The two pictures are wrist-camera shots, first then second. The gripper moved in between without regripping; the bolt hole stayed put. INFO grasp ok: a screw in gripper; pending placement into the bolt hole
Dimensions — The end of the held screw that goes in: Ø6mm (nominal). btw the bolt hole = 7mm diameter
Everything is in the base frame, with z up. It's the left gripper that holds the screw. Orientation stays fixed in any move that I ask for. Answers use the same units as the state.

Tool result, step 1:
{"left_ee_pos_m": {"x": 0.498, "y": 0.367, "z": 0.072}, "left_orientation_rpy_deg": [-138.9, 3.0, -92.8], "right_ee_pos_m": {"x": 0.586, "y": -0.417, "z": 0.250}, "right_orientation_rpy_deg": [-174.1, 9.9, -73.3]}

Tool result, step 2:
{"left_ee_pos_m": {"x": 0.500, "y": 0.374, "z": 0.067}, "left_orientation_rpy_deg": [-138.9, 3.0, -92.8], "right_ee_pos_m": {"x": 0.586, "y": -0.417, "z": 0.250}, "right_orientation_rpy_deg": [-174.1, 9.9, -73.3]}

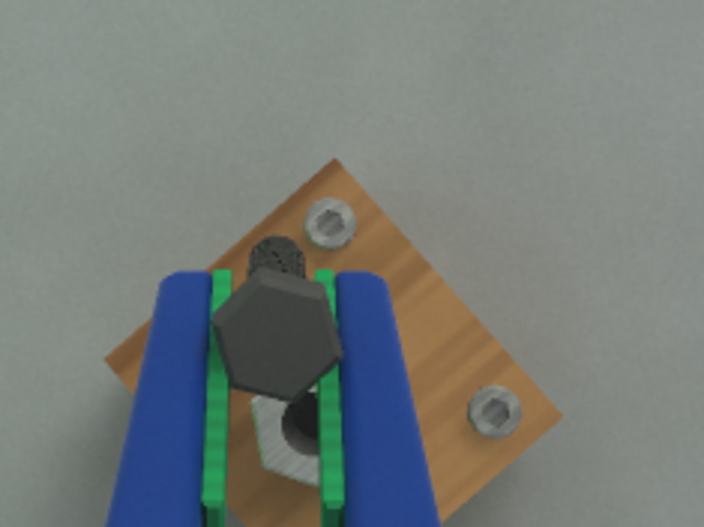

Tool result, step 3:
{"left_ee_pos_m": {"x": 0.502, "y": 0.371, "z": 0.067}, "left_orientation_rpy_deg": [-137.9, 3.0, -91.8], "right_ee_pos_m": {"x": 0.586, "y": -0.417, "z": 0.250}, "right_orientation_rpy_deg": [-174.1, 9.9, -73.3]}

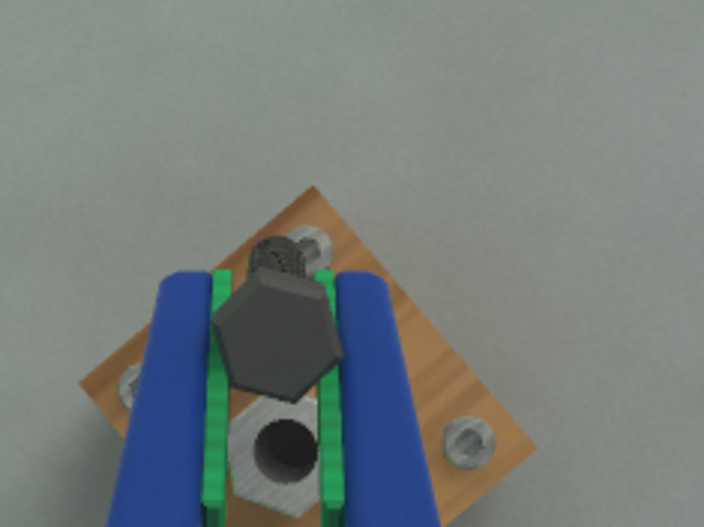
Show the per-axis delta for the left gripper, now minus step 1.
{"x": 0.004, "y": 0.004, "z": -0.005}
